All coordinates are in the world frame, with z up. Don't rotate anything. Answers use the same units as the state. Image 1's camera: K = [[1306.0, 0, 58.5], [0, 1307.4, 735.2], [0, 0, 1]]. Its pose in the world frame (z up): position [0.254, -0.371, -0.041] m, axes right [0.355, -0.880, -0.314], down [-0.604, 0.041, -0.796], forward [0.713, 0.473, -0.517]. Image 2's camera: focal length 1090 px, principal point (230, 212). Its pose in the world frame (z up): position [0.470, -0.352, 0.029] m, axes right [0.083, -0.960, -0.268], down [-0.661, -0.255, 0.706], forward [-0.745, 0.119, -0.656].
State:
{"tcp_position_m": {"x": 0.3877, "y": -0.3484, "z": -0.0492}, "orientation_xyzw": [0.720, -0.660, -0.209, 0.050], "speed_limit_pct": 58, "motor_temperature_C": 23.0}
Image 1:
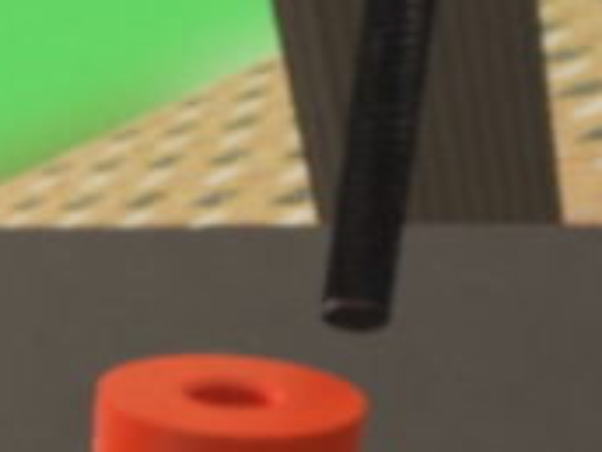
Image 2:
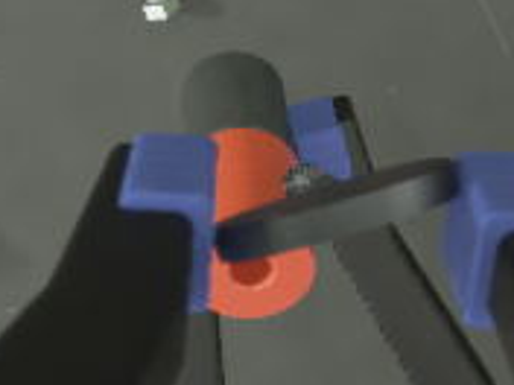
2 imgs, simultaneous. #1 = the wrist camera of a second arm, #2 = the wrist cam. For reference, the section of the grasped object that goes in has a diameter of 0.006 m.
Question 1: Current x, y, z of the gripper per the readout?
{"x": 0.3877, "y": -0.3484, "z": -0.0492}
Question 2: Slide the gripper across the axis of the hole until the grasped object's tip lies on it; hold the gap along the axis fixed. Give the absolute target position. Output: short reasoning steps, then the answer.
Now at {"x": 0.3877, "y": -0.3484, "z": -0.0492}
Move by {"x": -0.0186, "y": 0.0043, "z": 0.0044}
x: 0.3877 - 0.0186 = 0.3691
y: -0.3484 + 0.0043 = -0.3441
z: -0.0492 + 0.0044 = -0.0448
=> {"x": 0.3691, "y": -0.3441, "z": -0.0448}
